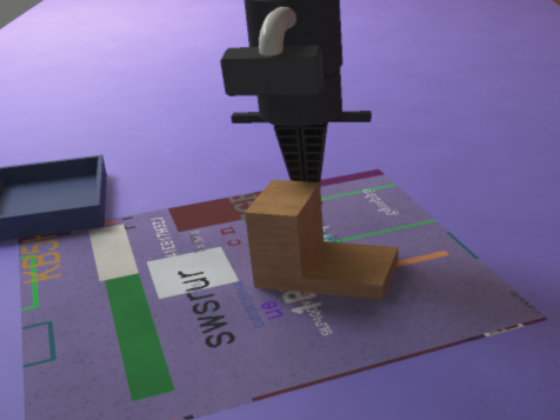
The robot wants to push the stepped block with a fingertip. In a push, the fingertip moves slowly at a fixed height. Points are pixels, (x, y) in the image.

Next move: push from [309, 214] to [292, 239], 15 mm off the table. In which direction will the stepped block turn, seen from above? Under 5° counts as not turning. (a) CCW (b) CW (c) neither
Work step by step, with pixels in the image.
In the image, it goes mostly down.
The center of mass is at [301, 242]. Projected to the push's height, it's at [302, 253].
The push's line passes left of the center of mass.
Pushing down, left of the center of mass, turns it counterclockwise.
Answer: a
